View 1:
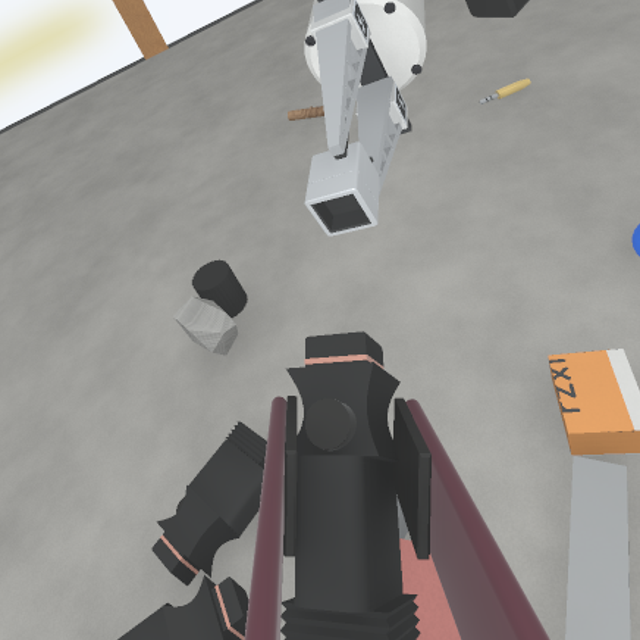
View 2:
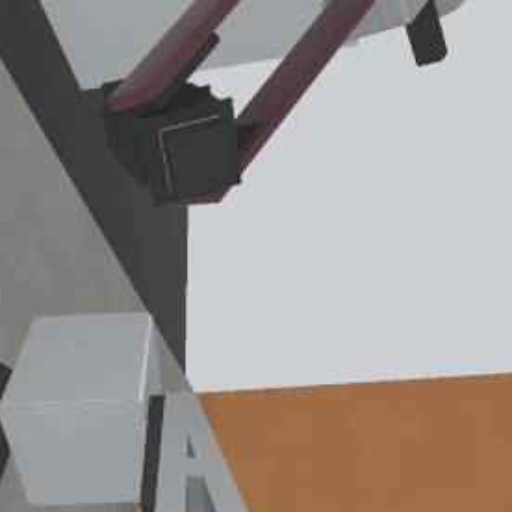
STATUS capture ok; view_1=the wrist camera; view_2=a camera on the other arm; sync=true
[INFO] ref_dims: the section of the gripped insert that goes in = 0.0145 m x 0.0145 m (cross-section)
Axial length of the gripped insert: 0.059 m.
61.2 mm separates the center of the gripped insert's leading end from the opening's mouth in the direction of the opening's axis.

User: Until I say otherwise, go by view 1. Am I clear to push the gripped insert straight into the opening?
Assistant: Not yet. Swing the gripped insert's rear end 7° left and 15° toward the camera, pivoting on its tip. Turn it 6° counterclockwise, as seen from its rear end. Move the gripped insert 4 mm left and 23 mm away from the camera. Then slide it straight in.

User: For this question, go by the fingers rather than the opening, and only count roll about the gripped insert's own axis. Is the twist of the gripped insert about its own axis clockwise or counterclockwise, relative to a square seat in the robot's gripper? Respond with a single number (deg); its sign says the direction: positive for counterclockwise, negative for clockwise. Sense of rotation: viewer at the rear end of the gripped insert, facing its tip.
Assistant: 23

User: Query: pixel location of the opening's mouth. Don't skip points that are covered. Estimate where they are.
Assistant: (341, 214)

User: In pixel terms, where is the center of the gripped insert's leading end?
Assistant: (344, 341)

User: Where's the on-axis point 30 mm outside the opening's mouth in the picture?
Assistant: (333, 286)

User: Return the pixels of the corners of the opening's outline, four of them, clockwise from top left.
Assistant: (312, 205), (352, 195), (369, 222), (331, 232)

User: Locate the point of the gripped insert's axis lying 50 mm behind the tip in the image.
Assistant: (352, 599)

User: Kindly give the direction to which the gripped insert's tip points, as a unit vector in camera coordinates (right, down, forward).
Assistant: [0.02, -0.88, 0.48]

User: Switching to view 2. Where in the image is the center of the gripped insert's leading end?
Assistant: (200, 162)

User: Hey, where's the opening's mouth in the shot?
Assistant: (101, 364)

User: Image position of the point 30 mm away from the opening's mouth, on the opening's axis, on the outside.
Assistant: (118, 285)

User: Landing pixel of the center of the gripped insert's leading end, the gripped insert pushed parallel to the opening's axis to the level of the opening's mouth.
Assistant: (203, 280)

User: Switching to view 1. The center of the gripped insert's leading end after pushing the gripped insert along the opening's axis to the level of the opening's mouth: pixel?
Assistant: (358, 166)
